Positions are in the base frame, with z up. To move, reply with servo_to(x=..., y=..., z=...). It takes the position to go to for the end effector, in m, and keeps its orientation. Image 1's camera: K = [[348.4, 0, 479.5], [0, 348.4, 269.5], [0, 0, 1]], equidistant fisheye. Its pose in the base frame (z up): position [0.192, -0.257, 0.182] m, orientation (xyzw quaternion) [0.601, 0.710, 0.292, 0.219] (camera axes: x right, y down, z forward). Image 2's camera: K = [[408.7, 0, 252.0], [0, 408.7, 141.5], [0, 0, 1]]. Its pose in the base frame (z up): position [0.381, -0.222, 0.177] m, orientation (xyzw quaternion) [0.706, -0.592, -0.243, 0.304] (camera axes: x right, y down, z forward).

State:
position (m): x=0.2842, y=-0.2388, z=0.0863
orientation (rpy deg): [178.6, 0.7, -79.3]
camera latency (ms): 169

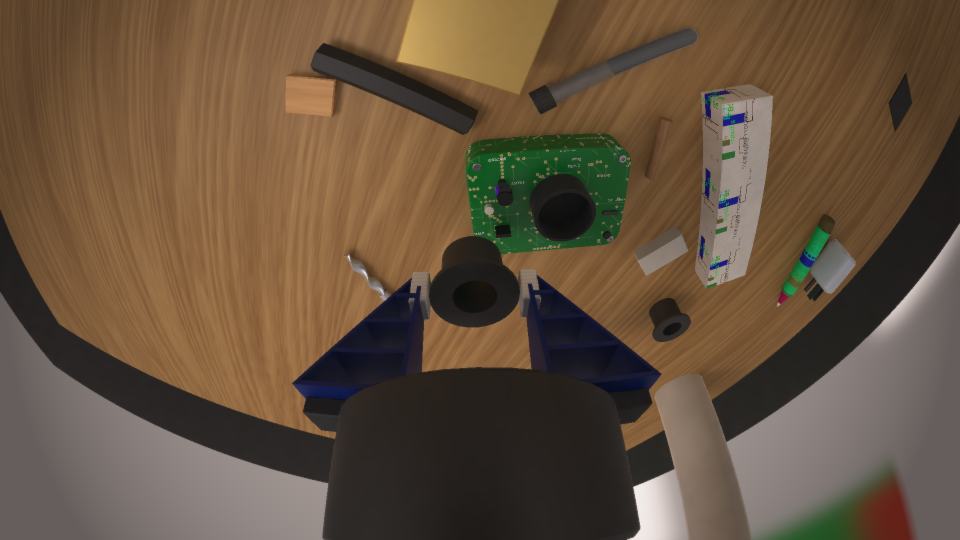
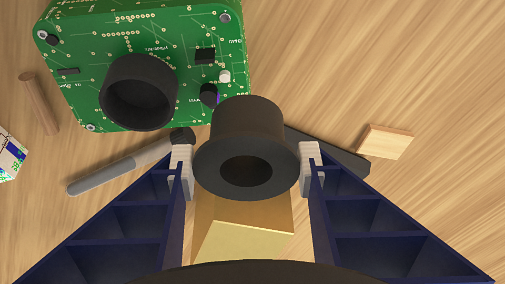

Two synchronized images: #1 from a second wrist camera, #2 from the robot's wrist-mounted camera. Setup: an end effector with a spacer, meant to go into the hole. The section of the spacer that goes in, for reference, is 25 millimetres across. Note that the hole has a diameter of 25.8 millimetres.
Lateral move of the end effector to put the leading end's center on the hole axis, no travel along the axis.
servo_to(x=0.2678, y=-0.1977, z=0.0863)
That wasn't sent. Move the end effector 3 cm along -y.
servo_to(x=0.2842, y=-0.2688, z=0.0863)
